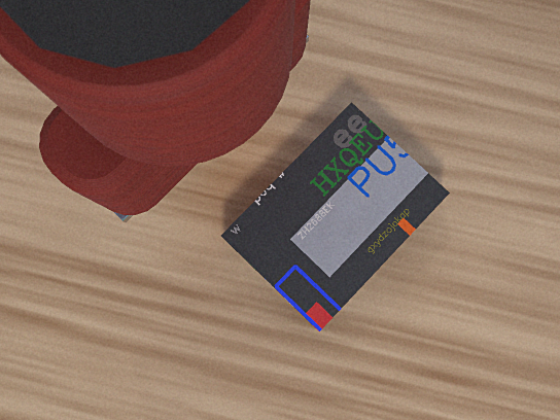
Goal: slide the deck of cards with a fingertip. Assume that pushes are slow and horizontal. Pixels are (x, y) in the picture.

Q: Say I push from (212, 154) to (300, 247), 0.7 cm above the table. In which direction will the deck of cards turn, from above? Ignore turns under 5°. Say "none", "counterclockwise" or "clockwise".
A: counterclockwise
